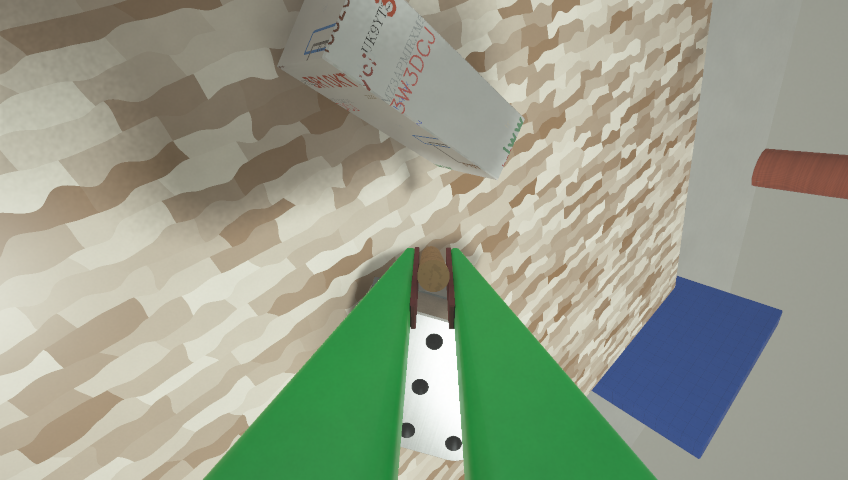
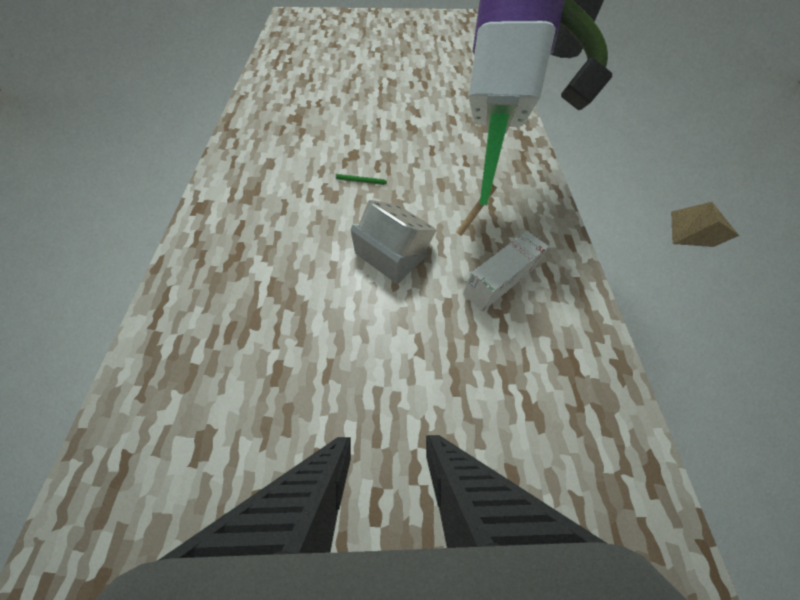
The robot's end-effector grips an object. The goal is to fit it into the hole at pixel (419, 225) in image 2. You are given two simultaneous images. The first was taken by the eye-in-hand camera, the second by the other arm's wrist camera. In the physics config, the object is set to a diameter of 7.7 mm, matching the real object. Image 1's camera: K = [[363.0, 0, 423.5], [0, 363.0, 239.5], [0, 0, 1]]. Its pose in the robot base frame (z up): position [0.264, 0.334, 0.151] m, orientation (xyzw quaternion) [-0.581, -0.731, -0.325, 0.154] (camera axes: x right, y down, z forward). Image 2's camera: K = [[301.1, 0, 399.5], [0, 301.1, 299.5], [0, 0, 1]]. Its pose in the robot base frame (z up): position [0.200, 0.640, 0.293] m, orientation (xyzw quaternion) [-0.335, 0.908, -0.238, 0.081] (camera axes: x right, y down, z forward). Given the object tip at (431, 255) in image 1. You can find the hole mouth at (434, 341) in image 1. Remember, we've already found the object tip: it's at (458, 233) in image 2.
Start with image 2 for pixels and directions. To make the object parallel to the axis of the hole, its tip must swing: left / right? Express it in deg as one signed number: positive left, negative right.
-6
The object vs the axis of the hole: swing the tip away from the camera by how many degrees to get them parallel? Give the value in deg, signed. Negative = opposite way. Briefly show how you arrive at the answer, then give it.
If it were straight, the object would be seen about 81° from end-on
It's seen about 80° from end-on
Its back end leans 81 - 80 = 1° closer to the camera, so its tip points farther from the camera
Answer: -1
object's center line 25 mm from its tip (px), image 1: (431, 262)
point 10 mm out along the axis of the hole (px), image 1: (434, 351)
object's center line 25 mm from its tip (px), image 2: (473, 213)
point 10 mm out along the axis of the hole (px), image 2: (424, 216)
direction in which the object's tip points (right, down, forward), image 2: [-0.52, 0.73, 0.44]
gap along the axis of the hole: 11.6 mm
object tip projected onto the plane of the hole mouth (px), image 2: (453, 243)
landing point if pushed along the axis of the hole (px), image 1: (431, 250)
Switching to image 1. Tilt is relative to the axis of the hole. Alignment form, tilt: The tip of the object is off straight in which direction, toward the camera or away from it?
The tip is off straight by 6° away from the camera.
